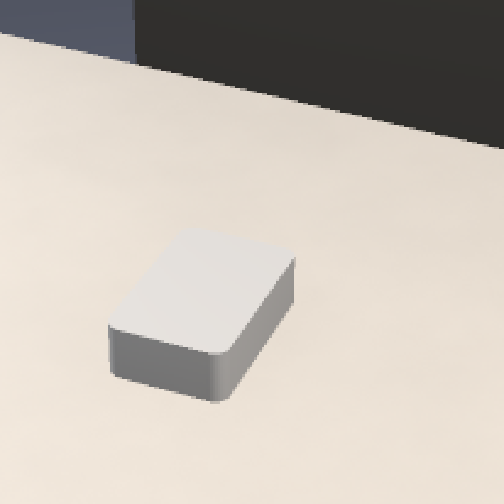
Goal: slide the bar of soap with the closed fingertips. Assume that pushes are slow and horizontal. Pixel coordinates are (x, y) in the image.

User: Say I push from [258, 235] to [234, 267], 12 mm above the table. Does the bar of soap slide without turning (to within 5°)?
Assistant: Yes
